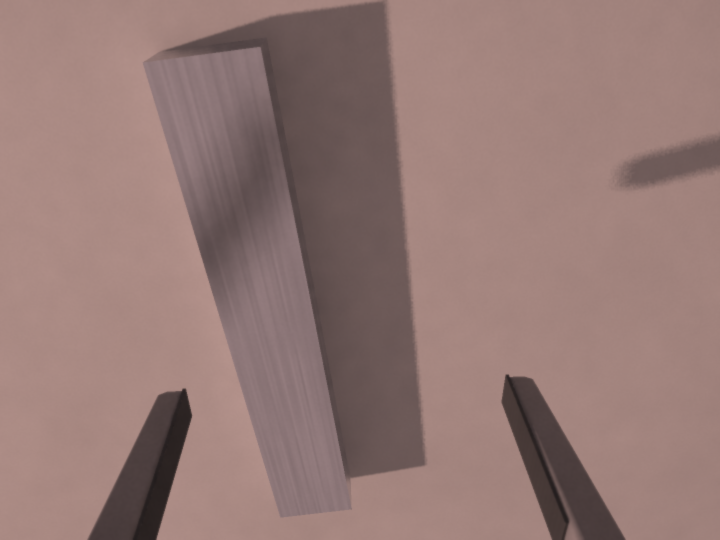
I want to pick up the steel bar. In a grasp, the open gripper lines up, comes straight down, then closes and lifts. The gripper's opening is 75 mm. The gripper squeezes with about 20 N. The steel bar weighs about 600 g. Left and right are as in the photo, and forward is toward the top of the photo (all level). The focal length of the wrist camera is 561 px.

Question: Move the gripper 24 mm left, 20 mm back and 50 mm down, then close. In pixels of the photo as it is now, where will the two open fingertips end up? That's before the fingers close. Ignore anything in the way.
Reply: [156, 342] and [383, 333]

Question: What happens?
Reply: It's held firmly, and lifts cleanly.
